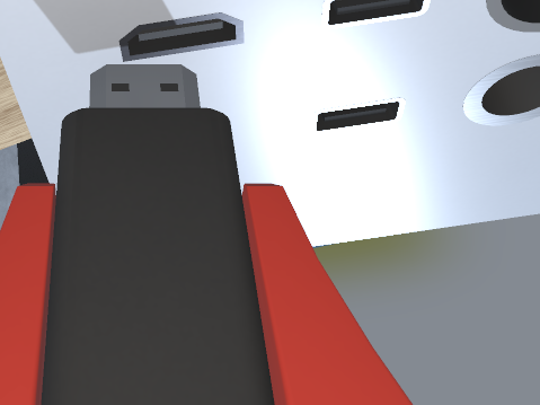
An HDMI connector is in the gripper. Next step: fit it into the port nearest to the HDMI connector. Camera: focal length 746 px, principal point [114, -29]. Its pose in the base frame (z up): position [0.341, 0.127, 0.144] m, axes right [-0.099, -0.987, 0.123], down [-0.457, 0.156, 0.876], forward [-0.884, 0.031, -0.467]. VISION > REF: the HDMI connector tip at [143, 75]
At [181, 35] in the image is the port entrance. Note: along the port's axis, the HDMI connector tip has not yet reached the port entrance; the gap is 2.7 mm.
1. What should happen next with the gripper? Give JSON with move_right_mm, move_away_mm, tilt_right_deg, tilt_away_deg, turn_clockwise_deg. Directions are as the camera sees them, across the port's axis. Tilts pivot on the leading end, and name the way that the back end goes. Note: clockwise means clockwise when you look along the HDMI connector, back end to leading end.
{"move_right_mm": 5.8, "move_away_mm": -3.4, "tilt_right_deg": 4, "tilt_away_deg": 7, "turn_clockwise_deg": -8}

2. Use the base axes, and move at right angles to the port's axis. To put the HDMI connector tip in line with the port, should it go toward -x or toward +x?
+x

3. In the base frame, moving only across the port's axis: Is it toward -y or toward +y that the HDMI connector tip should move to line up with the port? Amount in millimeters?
-y, 5.8 mm

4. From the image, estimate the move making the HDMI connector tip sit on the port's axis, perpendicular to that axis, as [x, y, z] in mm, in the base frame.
[3.3, -5.8, -1.0]

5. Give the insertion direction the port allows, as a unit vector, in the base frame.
[-0.30, 0.00, -0.95]
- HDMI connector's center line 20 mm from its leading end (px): [148, 205]
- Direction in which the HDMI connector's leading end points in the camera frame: [0.00, -0.62, 0.79]
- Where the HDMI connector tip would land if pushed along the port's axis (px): [141, 59]
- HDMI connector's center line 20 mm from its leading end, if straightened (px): [163, 215]
